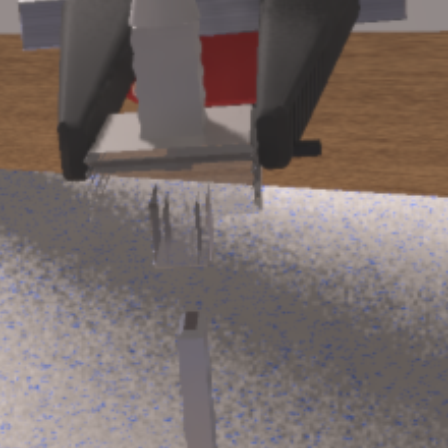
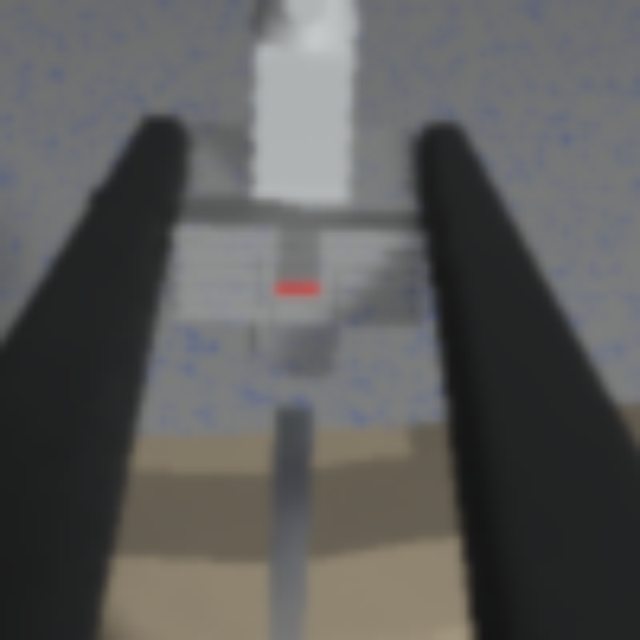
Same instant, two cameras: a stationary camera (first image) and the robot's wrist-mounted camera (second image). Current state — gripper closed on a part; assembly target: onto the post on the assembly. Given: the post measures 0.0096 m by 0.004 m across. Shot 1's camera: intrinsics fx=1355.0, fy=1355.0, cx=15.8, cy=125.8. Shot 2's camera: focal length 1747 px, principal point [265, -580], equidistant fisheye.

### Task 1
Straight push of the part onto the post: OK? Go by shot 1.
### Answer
Yes. It's lined up and straight, so push it straight on.
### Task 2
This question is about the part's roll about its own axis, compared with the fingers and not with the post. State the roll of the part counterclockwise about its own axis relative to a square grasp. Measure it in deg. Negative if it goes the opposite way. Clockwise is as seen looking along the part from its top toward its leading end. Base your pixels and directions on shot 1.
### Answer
0
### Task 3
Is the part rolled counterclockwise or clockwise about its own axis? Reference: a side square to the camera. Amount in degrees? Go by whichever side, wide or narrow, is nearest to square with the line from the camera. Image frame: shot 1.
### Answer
Clockwise, 5°
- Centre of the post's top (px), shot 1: [191, 320]
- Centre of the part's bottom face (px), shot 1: [185, 253]
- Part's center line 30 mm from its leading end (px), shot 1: [168, 57]
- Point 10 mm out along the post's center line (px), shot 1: [185, 258]
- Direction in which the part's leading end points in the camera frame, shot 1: [0.11, 0.97, 0.22]
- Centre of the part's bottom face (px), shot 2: [296, 339]
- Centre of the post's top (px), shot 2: [293, 424]
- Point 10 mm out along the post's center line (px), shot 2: [296, 346]
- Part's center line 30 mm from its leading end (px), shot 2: [303, 78]
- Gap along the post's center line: 10.8 mm
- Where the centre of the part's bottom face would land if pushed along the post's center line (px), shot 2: [293, 424]
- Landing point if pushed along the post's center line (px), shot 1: [191, 320]
